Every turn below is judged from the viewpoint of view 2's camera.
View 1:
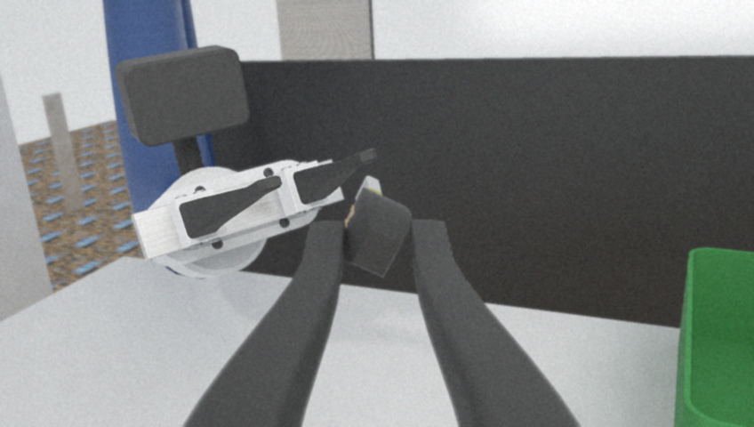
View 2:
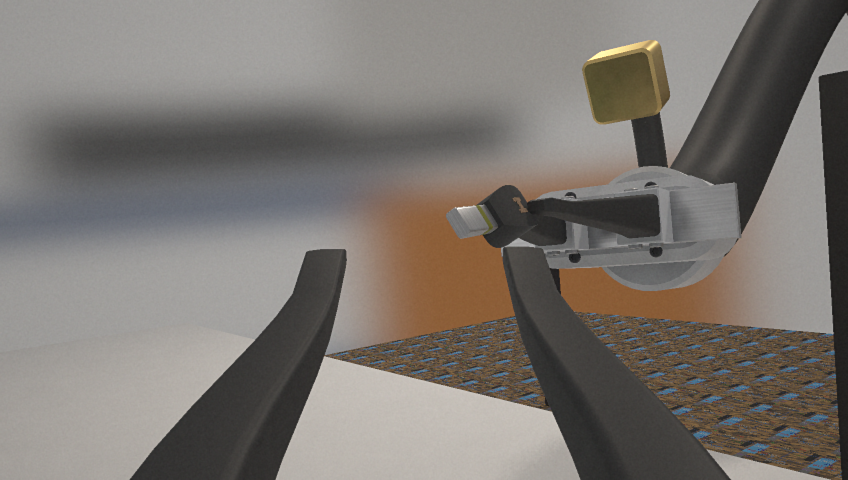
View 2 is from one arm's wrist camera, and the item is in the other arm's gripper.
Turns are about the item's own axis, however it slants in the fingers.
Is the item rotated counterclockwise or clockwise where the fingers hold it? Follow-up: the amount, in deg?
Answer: counterclockwise, 27°
